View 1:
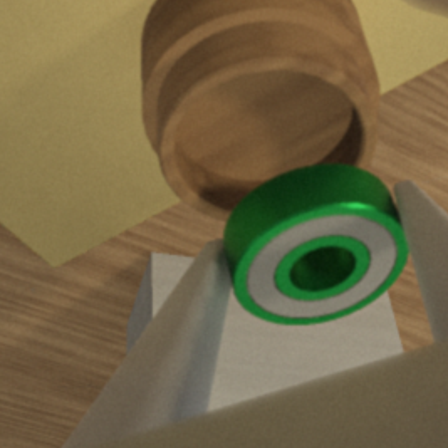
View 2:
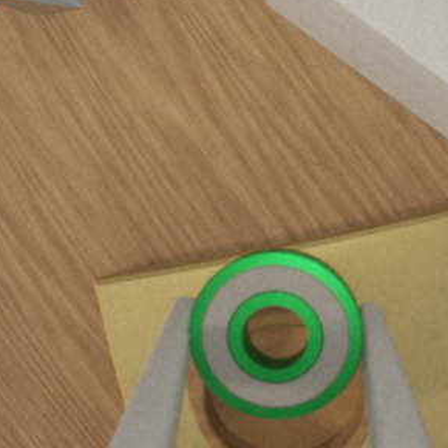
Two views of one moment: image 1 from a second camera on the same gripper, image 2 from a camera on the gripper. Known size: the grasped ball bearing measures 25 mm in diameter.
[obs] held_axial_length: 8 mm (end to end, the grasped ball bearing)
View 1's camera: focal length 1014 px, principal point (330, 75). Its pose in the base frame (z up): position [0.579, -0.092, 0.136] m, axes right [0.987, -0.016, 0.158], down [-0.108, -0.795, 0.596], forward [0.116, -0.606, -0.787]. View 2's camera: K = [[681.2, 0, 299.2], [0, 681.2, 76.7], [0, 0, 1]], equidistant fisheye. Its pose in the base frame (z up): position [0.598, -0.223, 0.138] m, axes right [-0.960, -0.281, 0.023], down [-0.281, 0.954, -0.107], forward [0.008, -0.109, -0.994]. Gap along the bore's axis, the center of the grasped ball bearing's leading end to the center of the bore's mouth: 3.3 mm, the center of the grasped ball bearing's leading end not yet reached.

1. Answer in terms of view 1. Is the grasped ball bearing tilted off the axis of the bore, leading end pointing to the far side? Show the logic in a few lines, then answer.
If it were straight, the grasped ball bearing would be seen about 46° from end-on
It's seen about 50° from end-on
Its back end leans 50 - 46 = 4° to the far side, so its leading end points to the near side
=> no
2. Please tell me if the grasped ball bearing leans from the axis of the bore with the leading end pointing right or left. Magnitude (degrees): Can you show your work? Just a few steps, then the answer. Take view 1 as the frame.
Leading end at (309, 227)
10 mm back along its center line: (326, 282)
If it were straight, that would be at (320, 280)
The difference has a component of 6.2 px right
At about 7.45 px/mm, that's 6.2 / 7.45 = 0.8 mm
Its back end leans asin(0.8 / 10) = 5° that way, so its leading end points left
=> left, 5°
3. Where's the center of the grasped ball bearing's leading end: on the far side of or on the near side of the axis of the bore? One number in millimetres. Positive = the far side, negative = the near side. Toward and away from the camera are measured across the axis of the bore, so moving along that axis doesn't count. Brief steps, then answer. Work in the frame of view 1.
View 1: leading end at (309, 227), bore at (269, 148)
View 2: leading end at (279, 328), bore at (285, 401)
Let g be the gap along the axis, d the offset away from view 1's camera, and s the offset to the right in view 1
s ≈ 3.5 mm
In view 1 it looks 11.9 mm out along the axis: 0.66 g + 0.75 d - 0.01 s = 11.9
In view 2 it looks -11.4 mm out along the axis: 0.36 g - 0.92 d - 0.18 s = -11.4
Solving: g = 3.3 mm, d = 13.0 mm
=> 13.0
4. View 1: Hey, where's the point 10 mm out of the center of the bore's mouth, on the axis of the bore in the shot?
(278, 199)
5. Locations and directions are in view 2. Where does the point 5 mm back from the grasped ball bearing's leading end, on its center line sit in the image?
(276, 334)
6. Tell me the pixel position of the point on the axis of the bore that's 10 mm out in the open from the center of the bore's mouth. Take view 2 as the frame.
(285, 425)
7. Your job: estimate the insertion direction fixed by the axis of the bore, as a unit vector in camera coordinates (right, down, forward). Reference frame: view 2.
[-0.02, 0.11, 0.99]
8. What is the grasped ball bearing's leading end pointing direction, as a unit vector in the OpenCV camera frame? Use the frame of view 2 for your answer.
[0.05, 0.19, 0.98]
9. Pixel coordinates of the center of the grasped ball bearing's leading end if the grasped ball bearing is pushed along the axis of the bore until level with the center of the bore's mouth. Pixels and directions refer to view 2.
(279, 322)
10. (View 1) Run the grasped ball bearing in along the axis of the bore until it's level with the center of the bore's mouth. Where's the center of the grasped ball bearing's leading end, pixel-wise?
(306, 210)
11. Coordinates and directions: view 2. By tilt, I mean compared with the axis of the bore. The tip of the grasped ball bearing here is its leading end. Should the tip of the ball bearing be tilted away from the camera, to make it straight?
No
